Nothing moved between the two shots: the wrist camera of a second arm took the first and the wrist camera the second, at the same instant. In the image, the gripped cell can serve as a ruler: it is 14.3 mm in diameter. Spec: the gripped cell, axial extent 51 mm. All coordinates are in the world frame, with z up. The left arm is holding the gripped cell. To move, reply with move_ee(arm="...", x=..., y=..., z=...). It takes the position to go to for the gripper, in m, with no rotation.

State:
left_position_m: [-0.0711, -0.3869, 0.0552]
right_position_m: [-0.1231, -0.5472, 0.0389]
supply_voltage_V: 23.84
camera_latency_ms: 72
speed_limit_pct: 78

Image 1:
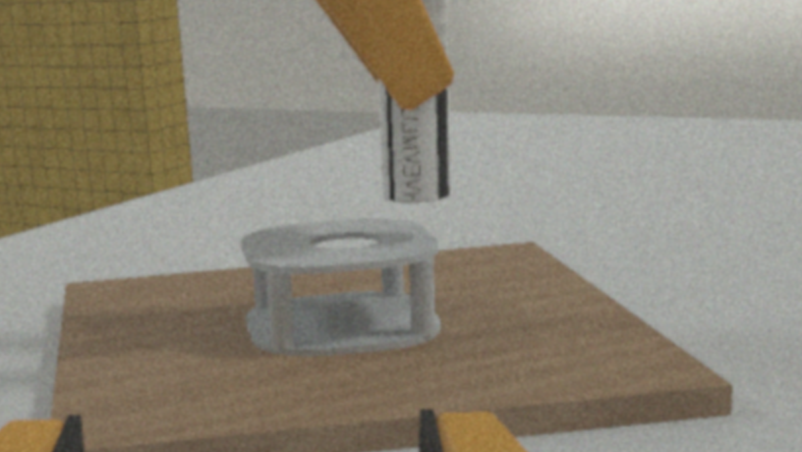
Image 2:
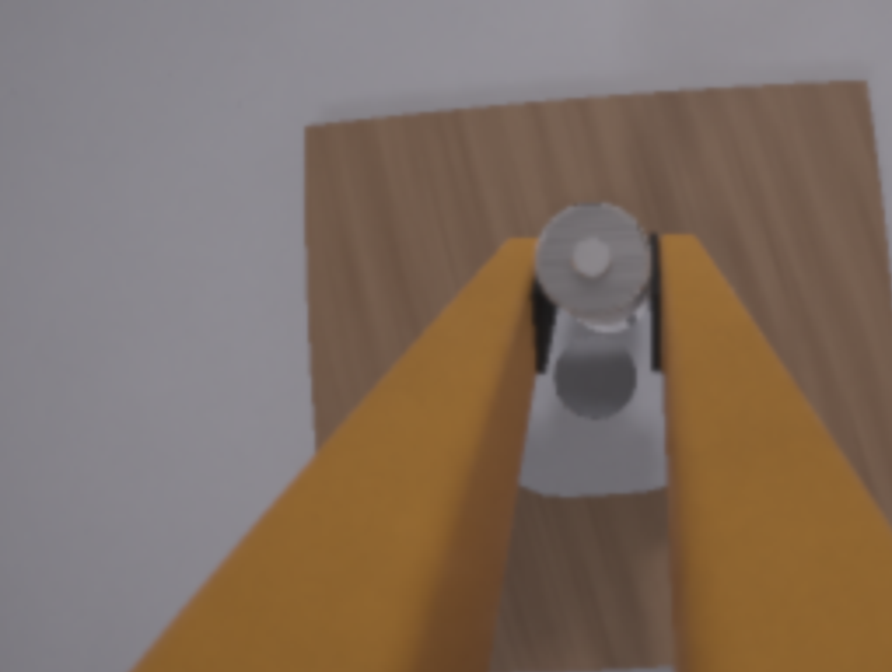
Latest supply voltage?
23.84 V

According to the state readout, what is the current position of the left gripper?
[-0.0711, -0.3869, 0.0552]
